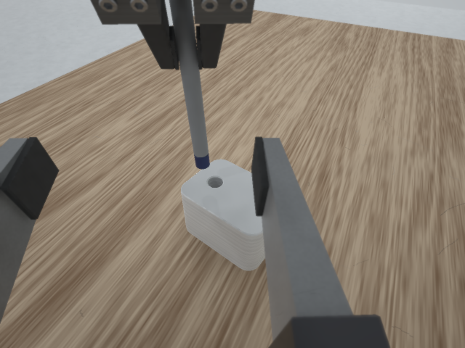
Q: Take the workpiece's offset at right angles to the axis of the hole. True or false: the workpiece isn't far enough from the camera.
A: False

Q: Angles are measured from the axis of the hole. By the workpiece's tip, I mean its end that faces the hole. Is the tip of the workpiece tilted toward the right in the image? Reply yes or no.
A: yes

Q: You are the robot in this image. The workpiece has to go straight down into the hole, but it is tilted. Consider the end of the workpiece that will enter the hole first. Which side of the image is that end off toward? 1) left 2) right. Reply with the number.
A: 2

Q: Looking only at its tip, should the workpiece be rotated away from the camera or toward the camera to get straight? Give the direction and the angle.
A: Toward the camera, 3°

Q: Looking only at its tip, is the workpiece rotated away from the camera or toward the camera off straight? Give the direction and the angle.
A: Away from the camera, 3°

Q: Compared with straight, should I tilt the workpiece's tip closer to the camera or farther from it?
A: Closer to the camera.

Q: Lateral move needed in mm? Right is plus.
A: 7.2 mm

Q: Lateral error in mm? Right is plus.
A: -7.2 mm
